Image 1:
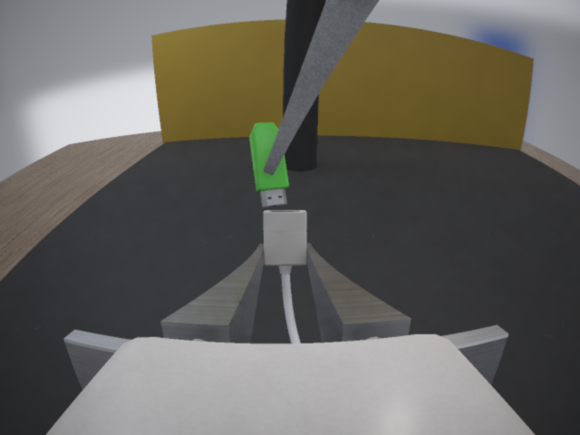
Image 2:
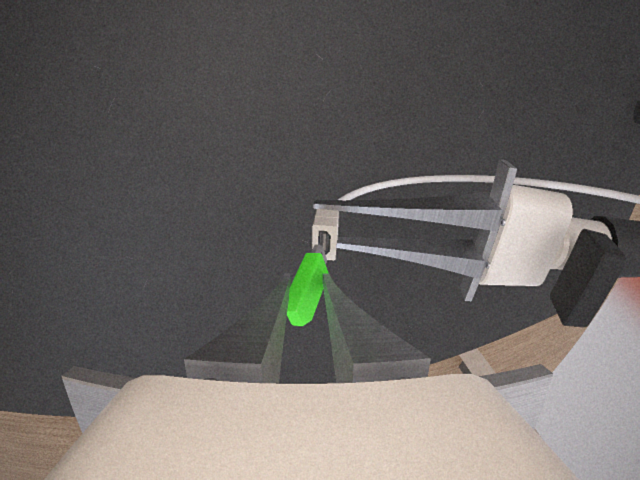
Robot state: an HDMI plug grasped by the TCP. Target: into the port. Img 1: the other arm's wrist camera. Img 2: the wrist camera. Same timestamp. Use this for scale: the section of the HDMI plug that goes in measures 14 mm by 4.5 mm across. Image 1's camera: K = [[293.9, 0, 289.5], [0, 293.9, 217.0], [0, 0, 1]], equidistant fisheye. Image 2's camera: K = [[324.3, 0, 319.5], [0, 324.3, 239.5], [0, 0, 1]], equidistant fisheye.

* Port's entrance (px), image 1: (284,211)
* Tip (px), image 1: (275,205)
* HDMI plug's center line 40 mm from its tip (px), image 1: (265,137)
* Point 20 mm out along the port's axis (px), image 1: (284,175)
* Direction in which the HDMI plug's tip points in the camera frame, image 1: [0.15, 0.99, -0.06]
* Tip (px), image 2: (321,253)
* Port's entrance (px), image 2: (324,243)
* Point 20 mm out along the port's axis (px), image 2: (320,263)
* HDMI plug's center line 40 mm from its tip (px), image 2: (299,305)
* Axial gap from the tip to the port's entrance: 3.1 mm
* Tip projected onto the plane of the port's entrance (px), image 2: (322,250)
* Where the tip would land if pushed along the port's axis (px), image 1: (275,211)
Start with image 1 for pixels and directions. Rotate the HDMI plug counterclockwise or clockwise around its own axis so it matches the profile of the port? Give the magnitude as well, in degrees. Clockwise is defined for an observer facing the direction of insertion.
Clockwise, 16°
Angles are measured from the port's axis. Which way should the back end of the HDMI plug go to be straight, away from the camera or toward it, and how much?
Toward the camera, 10 degrees.
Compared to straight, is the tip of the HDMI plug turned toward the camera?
Yes
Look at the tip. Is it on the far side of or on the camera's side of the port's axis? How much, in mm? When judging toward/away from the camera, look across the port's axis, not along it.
Far side, 1.1 mm
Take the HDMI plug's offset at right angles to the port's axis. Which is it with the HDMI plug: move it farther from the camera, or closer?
Move it closer to the camera, 1.1 mm.
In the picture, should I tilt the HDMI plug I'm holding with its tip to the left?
Yes
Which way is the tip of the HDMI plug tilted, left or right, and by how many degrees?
Right, 8 degrees
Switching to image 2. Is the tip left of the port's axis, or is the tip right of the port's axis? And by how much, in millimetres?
Left, 0.5 mm
